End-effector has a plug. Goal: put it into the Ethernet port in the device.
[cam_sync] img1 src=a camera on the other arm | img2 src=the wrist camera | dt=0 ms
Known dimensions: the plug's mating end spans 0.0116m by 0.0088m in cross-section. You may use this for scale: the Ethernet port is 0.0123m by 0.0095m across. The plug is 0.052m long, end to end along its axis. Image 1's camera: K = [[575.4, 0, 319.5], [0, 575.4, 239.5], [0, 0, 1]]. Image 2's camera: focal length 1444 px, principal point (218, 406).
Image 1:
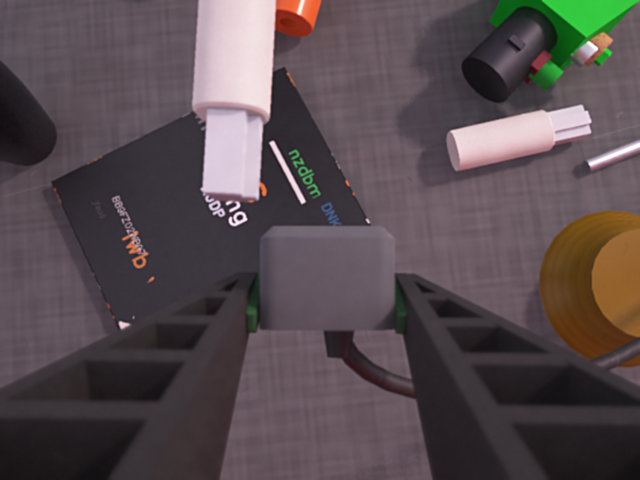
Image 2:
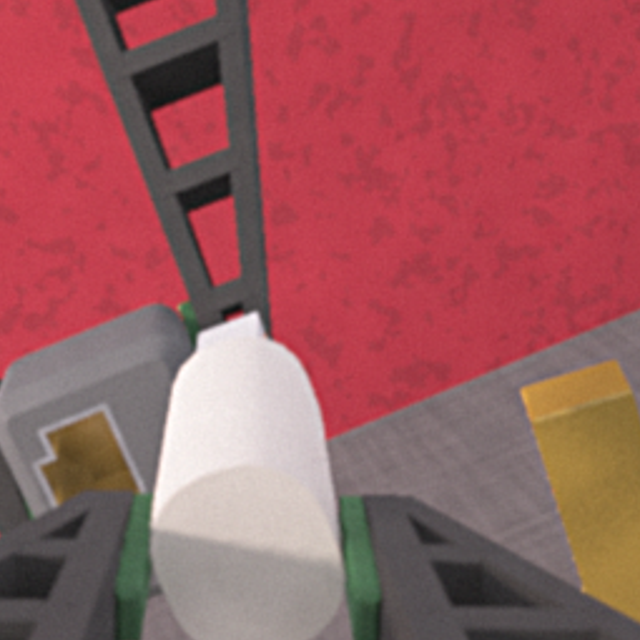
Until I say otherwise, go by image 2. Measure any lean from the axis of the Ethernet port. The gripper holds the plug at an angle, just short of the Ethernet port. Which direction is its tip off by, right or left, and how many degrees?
Right, 3 degrees
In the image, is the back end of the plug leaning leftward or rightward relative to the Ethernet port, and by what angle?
Leftward, 3°
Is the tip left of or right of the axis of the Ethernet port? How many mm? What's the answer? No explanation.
Right, 17 mm
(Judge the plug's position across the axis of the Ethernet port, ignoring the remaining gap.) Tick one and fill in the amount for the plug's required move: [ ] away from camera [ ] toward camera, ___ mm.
Away from camera, 13 mm
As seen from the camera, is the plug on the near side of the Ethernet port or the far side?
near
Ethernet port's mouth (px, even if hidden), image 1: (338, 230)
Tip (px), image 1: (226, 198)
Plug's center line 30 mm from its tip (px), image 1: (236, 37)
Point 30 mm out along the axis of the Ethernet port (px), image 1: (338, 77)
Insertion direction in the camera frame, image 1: [0.00, 1.00, -0.06]
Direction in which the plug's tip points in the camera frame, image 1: [-0.05, 1.00, -0.05]
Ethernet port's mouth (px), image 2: (95, 468)
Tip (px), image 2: (247, 370)
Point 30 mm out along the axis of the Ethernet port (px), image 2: (80, 574)
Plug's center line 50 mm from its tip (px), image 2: (247, 551)
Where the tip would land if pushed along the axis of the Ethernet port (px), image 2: (244, 357)
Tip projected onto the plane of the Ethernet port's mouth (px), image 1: (226, 227)
